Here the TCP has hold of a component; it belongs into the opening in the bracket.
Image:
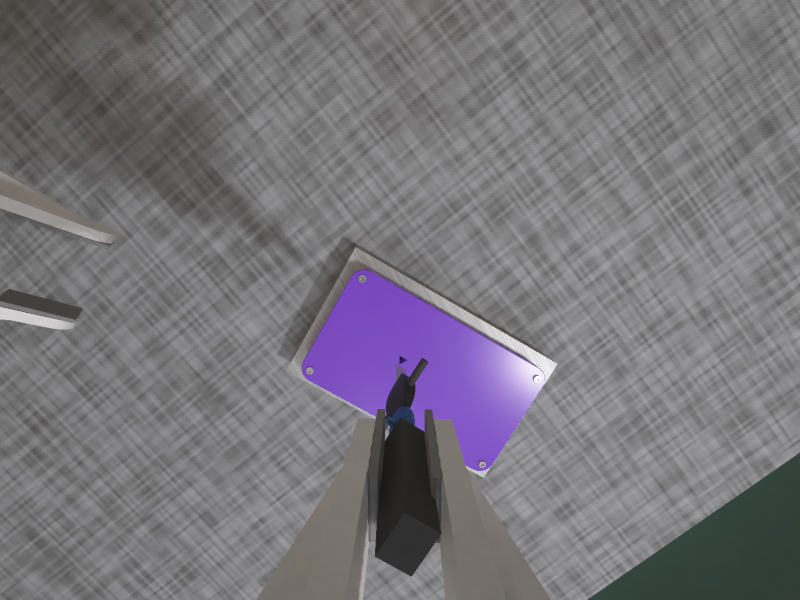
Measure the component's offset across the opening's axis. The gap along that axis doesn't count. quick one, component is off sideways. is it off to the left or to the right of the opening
to the left
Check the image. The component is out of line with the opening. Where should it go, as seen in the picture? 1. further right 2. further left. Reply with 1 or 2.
1
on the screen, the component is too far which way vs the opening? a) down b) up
b
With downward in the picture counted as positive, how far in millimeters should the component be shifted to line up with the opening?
+18.1 mm
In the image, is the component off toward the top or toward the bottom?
Top
